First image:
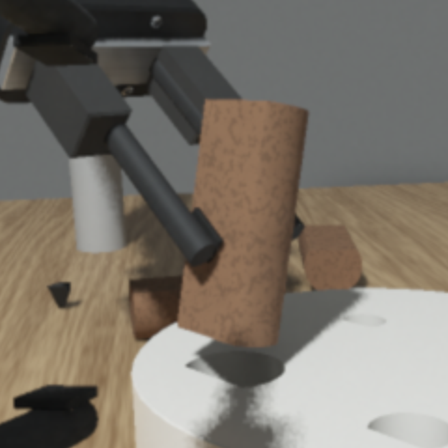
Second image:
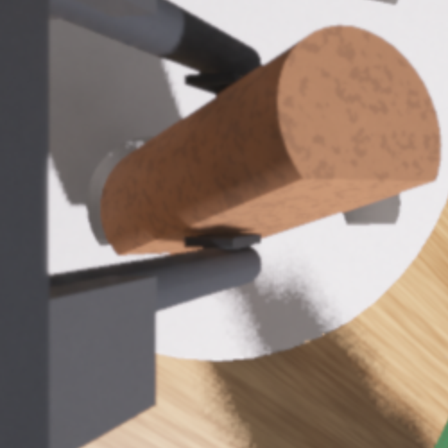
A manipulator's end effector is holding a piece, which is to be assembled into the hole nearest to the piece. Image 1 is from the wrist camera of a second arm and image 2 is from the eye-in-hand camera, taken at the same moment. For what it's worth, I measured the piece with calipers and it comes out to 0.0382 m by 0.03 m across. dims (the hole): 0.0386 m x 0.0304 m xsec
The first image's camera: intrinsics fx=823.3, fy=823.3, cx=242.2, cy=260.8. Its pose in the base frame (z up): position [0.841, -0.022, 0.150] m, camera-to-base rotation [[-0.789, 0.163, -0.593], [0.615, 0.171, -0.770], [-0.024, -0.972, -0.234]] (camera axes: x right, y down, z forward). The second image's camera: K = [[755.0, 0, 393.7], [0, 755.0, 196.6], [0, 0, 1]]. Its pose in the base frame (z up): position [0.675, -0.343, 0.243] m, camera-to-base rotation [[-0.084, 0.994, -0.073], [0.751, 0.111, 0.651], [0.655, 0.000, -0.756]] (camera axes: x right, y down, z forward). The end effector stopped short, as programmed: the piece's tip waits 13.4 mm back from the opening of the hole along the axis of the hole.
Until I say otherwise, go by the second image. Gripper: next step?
Tilt the piece's rear end 12 deg toward the bottom of the picture, pivoting on its tip. Shift the piece 2.2 mm toward the top of the picture and 1.2 mm further from the camera. Then push it straight in.
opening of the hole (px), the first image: (234, 368)
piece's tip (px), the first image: (226, 335)
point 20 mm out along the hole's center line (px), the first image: (232, 317)
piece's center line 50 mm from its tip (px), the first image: (244, 200)
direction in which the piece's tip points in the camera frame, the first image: [-0.13, 0.99, 0.09]
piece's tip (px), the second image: (172, 213)
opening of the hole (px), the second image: (156, 204)
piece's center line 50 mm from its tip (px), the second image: (269, 167)
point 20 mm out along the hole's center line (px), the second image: (187, 205)
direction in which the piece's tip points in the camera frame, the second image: [-0.64, 0.21, 0.74]
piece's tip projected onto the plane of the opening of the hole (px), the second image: (151, 212)
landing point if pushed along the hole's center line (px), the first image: (227, 369)
